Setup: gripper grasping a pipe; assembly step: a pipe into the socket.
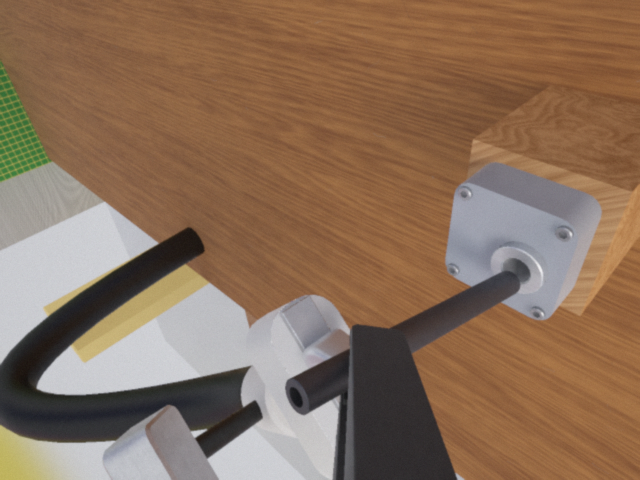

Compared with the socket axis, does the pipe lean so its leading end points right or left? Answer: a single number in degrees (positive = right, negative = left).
10
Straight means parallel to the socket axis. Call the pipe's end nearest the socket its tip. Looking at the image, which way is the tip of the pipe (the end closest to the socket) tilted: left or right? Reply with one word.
right
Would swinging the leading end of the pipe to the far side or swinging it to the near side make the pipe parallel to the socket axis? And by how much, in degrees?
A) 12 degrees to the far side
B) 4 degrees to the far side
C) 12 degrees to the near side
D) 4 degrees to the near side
C
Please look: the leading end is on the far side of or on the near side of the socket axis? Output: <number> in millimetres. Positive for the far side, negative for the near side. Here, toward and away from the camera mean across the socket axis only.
3.8
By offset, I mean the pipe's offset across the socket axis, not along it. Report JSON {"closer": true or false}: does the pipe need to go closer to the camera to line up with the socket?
{"closer": true}
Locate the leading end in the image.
(508, 282)
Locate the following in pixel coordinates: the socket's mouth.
(515, 271)
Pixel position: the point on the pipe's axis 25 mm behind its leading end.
(475, 300)
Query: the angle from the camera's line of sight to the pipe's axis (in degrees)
34
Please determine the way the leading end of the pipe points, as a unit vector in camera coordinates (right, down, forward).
[0.75, -0.23, 0.62]
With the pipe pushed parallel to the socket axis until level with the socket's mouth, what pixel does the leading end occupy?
(513, 277)
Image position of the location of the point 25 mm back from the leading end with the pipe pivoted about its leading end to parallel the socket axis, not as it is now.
(477, 315)
